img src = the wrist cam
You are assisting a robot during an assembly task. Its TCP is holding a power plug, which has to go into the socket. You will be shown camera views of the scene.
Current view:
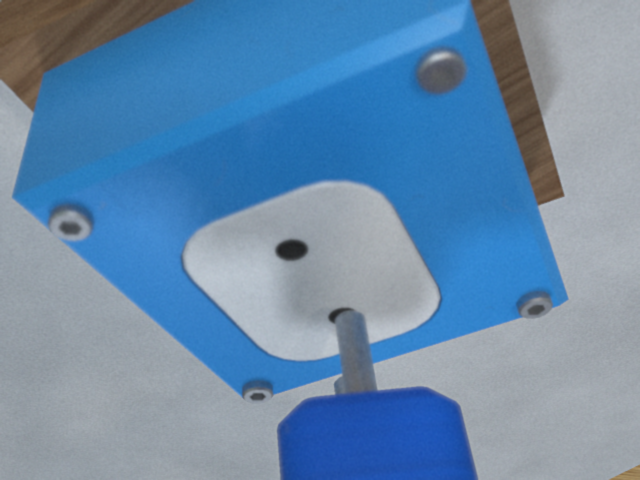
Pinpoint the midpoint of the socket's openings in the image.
(318, 285)
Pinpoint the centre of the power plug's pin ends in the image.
(348, 350)
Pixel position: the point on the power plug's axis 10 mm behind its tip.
(356, 409)
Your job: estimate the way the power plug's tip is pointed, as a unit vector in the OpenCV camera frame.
[-0.11, -0.77, 0.63]
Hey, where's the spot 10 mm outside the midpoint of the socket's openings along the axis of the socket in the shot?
(324, 340)
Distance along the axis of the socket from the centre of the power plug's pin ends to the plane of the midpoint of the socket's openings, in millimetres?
7.0 mm
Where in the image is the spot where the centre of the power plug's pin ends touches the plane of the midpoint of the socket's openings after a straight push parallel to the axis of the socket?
(343, 314)
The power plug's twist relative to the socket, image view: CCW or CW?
CW
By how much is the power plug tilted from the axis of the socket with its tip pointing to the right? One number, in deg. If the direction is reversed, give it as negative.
-1
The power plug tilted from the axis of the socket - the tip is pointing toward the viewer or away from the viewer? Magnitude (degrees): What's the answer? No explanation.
Toward, 2°
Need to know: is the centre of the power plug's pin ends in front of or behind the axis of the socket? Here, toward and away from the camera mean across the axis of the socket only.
Behind
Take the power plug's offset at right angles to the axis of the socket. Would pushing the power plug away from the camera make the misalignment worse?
Yes
